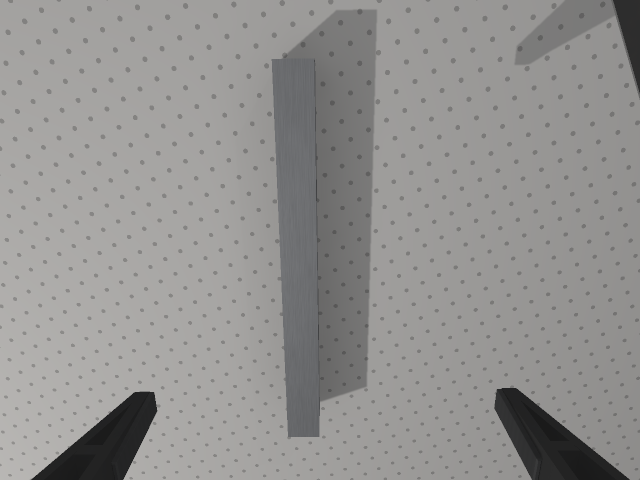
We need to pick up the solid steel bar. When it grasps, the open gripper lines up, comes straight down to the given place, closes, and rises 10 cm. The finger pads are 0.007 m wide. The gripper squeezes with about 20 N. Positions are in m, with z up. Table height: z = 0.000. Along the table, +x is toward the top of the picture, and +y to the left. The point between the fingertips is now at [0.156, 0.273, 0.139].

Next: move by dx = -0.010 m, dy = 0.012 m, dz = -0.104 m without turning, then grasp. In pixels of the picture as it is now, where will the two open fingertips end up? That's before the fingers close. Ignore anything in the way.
[205, 283] and [396, 280]

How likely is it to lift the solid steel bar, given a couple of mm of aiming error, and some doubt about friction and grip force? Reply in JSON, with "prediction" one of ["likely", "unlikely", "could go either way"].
{"prediction": "unlikely"}
